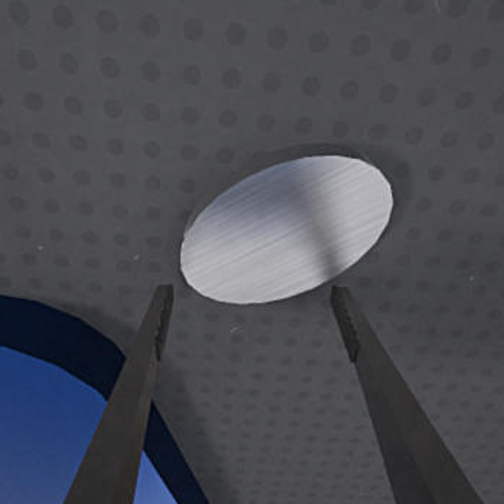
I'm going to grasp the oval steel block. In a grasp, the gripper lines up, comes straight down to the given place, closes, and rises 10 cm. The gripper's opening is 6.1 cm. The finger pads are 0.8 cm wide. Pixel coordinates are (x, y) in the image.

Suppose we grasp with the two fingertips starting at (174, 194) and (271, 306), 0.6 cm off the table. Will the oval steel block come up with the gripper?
Yes
